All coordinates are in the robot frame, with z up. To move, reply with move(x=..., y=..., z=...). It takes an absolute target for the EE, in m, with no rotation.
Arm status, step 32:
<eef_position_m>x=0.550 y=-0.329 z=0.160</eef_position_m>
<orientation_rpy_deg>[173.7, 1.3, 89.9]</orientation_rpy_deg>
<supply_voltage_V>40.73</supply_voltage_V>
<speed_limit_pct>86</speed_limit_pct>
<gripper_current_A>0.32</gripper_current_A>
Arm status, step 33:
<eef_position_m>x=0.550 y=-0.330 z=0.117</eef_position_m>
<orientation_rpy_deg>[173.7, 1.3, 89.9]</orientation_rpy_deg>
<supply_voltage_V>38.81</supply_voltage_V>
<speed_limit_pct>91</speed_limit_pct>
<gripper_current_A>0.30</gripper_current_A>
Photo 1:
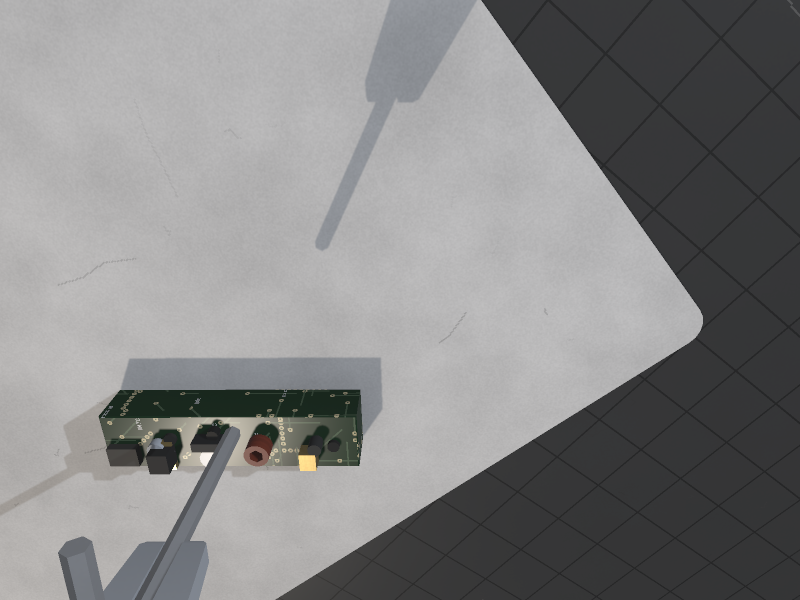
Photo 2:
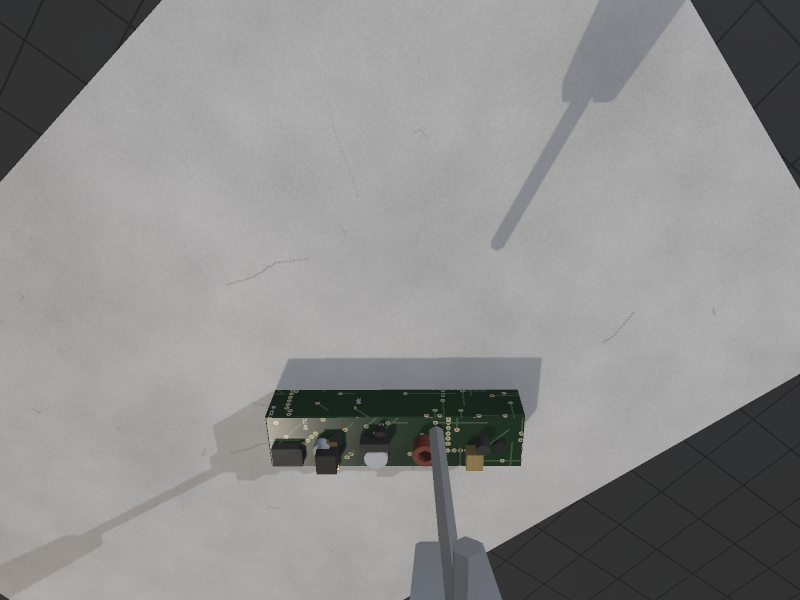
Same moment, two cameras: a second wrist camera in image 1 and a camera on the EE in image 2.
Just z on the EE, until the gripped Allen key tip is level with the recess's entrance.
move(x=0.550, y=-0.330, z=0.095)
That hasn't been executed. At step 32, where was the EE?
x=0.550 y=-0.329 z=0.160
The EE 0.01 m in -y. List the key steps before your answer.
Now at x=0.550 y=-0.330 z=0.117
Move by x=0.000 y=-0.010 z=0.000
x: 0.550 + 0.000 = 0.550
y: -0.330 - 0.010 = -0.340
z: 0.117 + 0.000 = 0.117
Answer: move(x=0.550, y=-0.340, z=0.117)
